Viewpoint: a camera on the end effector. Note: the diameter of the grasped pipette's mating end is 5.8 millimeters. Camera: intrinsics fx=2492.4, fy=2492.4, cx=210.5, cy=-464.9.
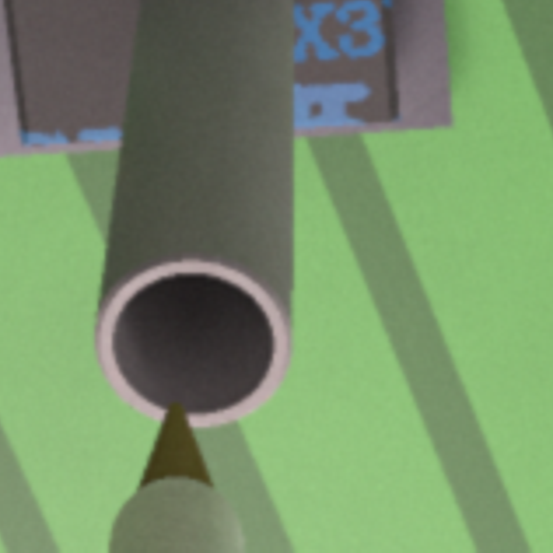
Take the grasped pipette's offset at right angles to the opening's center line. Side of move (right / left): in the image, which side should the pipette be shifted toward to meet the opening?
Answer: Right
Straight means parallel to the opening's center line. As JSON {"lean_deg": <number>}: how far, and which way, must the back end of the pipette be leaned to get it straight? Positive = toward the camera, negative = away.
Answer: {"lean_deg": -20}
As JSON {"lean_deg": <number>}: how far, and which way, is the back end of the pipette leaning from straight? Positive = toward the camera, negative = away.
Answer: {"lean_deg": 20}
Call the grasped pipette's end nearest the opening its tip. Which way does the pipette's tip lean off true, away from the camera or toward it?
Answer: Away
